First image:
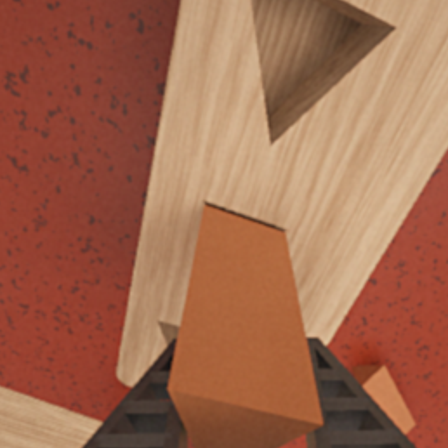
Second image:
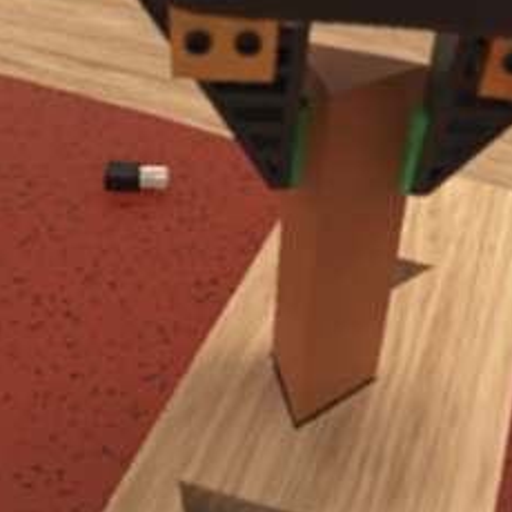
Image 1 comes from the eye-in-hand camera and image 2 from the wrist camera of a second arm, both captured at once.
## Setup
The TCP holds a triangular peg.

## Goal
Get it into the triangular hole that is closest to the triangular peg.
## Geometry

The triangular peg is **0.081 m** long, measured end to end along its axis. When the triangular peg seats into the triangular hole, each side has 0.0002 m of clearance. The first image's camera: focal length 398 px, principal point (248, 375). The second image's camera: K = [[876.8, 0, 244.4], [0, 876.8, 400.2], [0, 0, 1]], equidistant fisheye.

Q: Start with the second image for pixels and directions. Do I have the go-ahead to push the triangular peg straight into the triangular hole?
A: Yes. It's lined up and straight, so slide it straight in.
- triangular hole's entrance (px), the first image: (238, 239)
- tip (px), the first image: (238, 241)
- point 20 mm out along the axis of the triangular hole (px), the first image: (237, 268)
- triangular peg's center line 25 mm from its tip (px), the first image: (237, 280)
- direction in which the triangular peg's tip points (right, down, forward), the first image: [-0.01, -0.68, 0.74]
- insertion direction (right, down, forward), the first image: [-0.01, -0.67, 0.74]
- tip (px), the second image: (315, 380)
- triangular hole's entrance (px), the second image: (314, 384)
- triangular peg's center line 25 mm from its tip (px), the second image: (325, 297)
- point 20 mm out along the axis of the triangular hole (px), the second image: (322, 319)
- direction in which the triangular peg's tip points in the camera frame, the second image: [-0.04, 0.72, 0.69]
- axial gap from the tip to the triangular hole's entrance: 1.4 mm
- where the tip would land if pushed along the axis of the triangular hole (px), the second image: (314, 384)
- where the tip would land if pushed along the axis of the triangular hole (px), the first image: (238, 240)
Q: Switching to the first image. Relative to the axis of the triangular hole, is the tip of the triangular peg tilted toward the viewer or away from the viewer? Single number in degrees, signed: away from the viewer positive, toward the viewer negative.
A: -0.2
